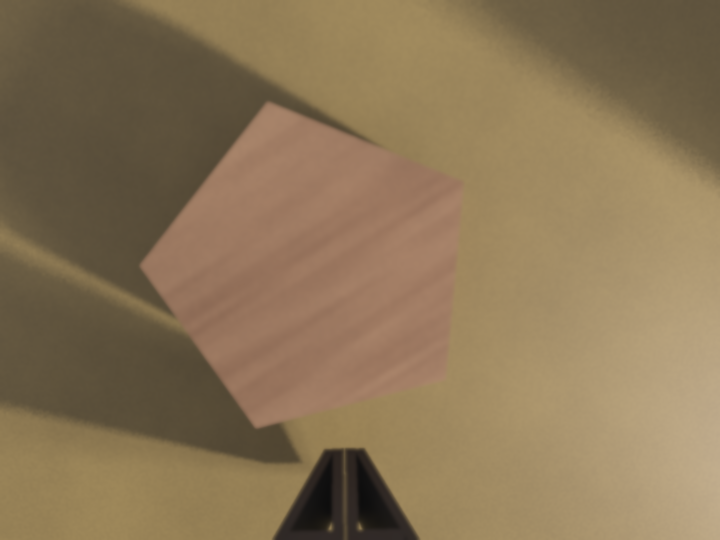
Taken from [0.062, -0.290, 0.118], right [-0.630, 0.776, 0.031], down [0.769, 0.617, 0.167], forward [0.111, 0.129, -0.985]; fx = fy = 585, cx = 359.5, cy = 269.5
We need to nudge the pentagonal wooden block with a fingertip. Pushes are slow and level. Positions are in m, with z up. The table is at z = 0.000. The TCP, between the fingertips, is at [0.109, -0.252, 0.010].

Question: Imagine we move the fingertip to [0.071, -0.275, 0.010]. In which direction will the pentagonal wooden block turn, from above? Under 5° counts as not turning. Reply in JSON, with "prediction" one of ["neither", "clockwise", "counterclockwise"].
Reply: {"prediction": "counterclockwise"}

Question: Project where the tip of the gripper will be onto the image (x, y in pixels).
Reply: [374, 259]

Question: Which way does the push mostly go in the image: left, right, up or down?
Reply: up

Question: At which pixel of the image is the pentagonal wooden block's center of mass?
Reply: [318, 261]

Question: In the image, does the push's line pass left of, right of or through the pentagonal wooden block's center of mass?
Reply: Right of it
